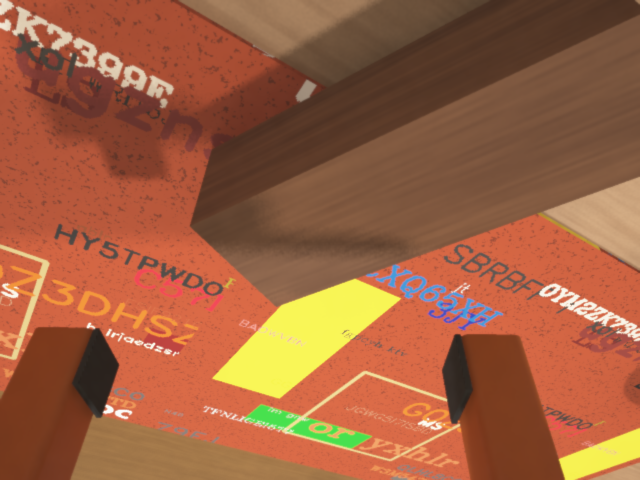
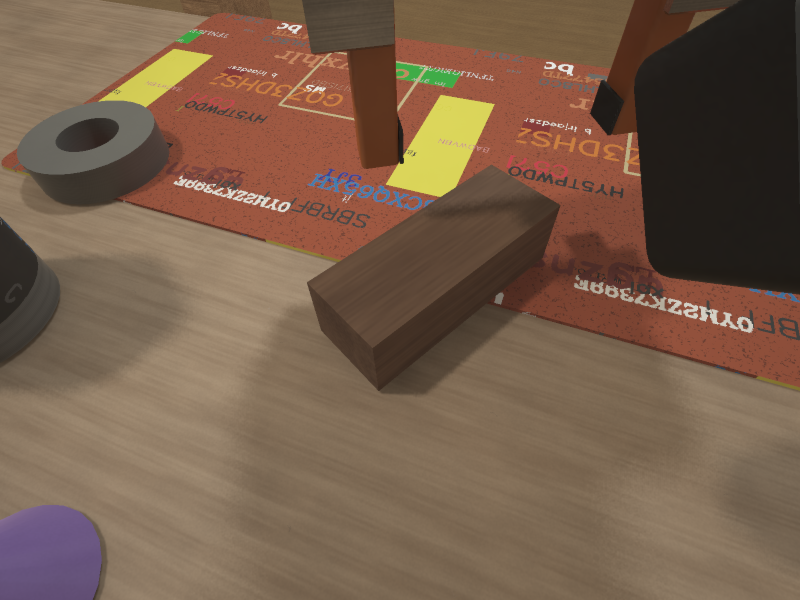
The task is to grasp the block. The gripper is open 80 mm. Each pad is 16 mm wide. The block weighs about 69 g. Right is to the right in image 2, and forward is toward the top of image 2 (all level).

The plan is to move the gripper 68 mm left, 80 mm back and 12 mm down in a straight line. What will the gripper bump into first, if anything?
Nothing
